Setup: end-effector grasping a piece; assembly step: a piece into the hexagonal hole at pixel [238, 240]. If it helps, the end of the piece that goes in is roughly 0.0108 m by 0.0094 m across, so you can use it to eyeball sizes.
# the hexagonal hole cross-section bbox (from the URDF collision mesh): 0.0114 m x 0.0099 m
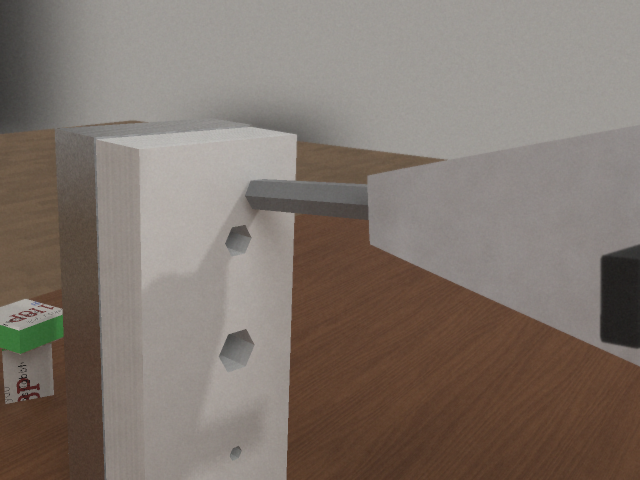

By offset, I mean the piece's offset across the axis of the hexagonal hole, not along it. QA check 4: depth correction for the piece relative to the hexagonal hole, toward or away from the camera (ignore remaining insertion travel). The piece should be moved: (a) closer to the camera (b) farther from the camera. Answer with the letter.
a
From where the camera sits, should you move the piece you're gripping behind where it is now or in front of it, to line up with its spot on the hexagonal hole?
In front
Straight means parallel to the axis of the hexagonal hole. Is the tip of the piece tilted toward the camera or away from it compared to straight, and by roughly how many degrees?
Away from the camera, 5°
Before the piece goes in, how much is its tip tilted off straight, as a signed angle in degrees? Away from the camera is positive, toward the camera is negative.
+5°
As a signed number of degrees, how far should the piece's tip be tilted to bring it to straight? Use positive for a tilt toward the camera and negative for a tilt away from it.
+5°
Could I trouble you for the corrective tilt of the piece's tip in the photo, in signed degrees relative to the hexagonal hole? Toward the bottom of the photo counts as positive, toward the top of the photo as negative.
-6°
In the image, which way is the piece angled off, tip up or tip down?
Tip down
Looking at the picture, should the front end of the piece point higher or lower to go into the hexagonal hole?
higher
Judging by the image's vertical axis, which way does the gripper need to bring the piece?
Down
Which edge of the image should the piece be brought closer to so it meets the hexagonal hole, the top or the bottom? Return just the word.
bottom
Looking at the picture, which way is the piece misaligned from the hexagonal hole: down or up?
Up
